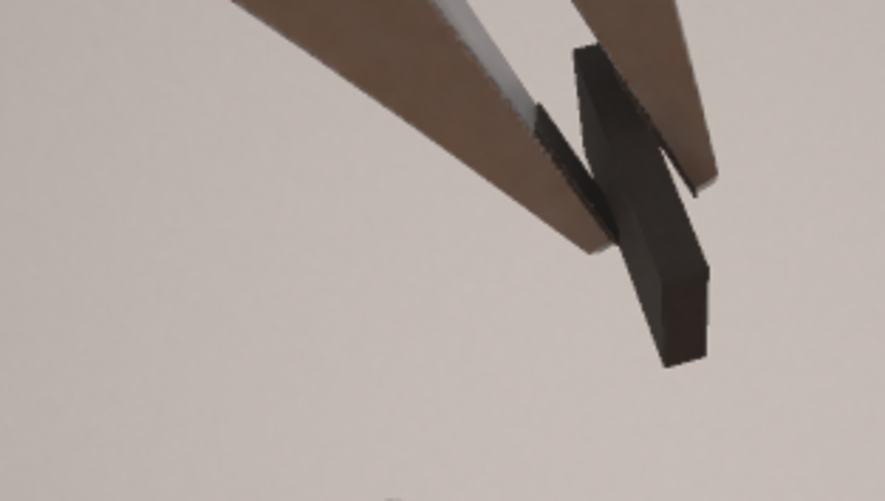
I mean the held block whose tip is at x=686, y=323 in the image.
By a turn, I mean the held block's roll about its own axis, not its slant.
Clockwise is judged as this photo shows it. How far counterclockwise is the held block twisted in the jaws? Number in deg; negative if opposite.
-25
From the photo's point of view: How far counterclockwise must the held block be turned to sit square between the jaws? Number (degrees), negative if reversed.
25
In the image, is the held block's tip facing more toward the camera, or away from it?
Toward
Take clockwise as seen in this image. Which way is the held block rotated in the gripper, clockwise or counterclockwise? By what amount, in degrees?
25 degrees clockwise
